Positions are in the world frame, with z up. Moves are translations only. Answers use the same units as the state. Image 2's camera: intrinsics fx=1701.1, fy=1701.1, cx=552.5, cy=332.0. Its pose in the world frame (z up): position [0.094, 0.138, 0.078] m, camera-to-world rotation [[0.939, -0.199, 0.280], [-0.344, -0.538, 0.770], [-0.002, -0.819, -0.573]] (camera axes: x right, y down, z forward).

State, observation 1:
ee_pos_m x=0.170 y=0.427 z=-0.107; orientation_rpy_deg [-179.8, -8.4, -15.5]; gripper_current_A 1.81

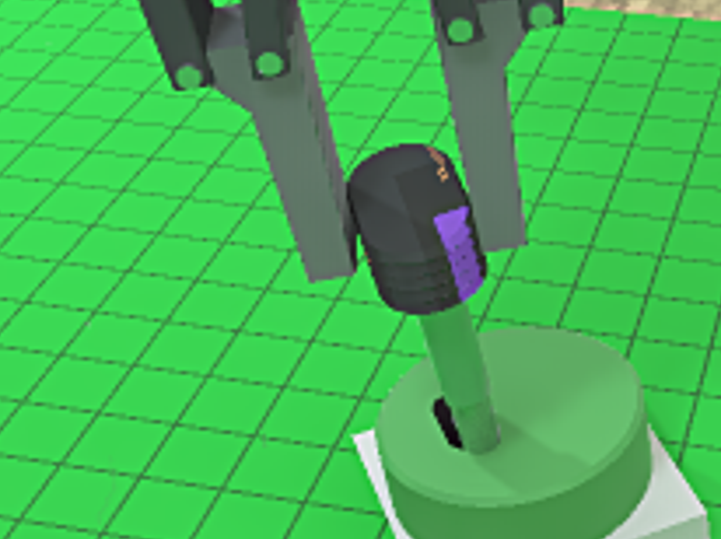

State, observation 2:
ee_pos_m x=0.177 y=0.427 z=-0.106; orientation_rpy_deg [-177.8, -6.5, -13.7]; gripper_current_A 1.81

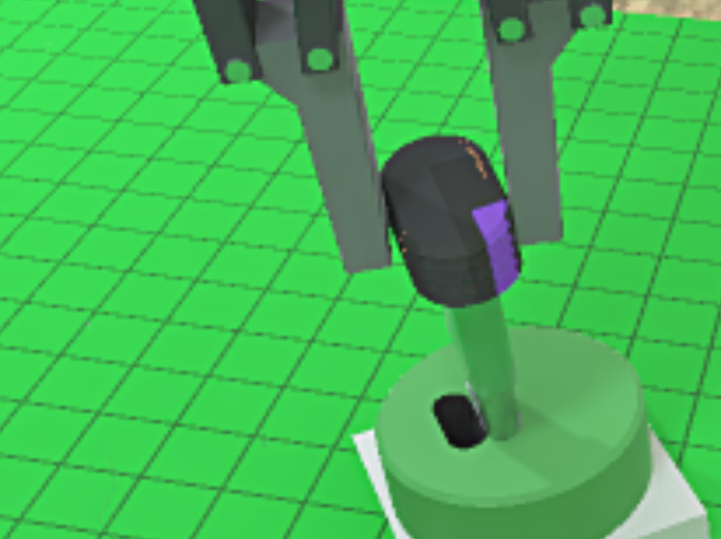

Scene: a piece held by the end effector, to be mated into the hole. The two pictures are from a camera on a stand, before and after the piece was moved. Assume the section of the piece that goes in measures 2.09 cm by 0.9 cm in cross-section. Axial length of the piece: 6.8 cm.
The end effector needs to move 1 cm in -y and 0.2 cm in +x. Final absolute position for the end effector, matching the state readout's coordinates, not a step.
x=0.179 y=0.417 z=-0.106

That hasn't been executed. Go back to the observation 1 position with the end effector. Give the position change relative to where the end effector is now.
x=-0.007 y=0.000 z=-0.001
